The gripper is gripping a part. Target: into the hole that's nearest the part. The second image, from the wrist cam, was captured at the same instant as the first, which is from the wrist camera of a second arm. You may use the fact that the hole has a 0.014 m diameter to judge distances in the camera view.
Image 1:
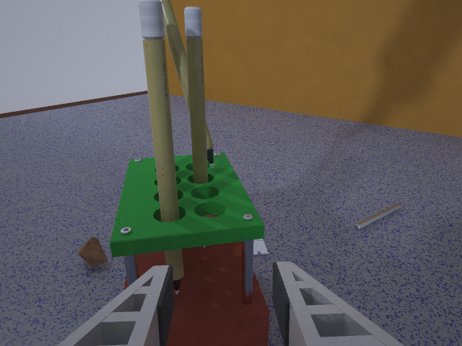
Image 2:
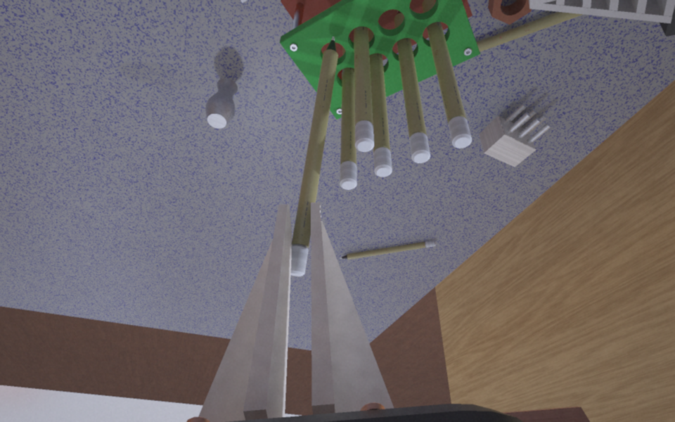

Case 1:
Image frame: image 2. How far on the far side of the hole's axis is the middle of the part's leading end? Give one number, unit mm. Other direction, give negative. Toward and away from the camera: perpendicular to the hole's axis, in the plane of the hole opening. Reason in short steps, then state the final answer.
Image 2: leading end at [333, 37], hole at [333, 54]
Image 1: leading end at [213, 168], hole at [197, 166]
Let g be the gap along the axis, d the offset away from image 2's camera, and s the offset to the right in image 2
s ≈ -0.2 mm
In image 2 it looks -8.4 mm out along the axis: 0.52 g + 0.86 d = -8.4
In image 1 it looks -1.4 mm out along the axis: 0.93 g + 0.18 d - 0.32 s = -1.4
Solving: g = 0.4 mm, d = -10.0 mm
Answer: -10.0

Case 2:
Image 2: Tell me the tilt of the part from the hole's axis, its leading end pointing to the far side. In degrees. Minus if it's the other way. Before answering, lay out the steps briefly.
Leading end at [333, 37]
50 mm back along its center line: [320, 119]
If it were straight, that would be at [330, 95]
The difference has a component of 28.2 px to the far side
At about 1.74 px/mm, that's 28.2 / 1.74 = 16.2 mm
Its rear end leans asin(16.2 / 50) = 19° that way, so its leading end points to the near side
Answer: -19
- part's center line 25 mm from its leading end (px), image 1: [200, 125]
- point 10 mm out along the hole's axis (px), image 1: [196, 150]
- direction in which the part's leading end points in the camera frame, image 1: [0.27, 0.95, 0.18]
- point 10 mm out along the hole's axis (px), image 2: [332, 64]
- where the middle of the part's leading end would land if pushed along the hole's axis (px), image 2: [333, 36]
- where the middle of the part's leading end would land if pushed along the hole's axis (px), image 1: [213, 168]

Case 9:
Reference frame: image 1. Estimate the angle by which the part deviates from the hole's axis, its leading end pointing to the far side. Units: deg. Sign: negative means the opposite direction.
-14

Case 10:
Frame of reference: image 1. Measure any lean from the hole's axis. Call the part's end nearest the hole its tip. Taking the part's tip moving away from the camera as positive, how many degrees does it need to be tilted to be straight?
14°

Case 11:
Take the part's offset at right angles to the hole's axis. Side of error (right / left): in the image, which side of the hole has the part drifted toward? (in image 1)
Right

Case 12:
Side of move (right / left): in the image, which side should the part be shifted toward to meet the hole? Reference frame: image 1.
Left
